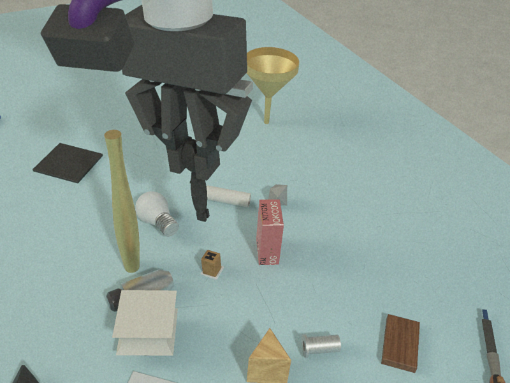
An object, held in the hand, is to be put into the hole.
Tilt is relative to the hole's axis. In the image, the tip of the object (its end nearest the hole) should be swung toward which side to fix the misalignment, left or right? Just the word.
left
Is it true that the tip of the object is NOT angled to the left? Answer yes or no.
yes
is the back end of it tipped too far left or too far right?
left
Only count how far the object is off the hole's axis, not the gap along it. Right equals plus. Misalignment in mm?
-2.2 mm
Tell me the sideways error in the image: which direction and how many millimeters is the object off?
Left, 2.2 mm
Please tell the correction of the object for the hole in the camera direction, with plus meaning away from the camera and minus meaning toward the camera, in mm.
+3.8 mm
